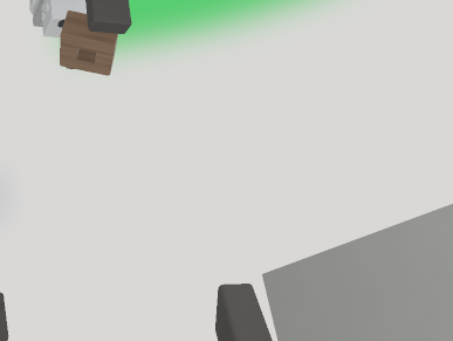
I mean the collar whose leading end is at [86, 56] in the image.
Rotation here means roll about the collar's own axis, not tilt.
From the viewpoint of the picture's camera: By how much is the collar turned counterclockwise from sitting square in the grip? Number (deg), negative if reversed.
15
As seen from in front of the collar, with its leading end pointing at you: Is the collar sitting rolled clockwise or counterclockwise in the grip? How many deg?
counterclockwise, 15 deg
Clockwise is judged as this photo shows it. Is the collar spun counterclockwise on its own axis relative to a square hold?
yes
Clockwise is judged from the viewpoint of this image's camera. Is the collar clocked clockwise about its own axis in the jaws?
no
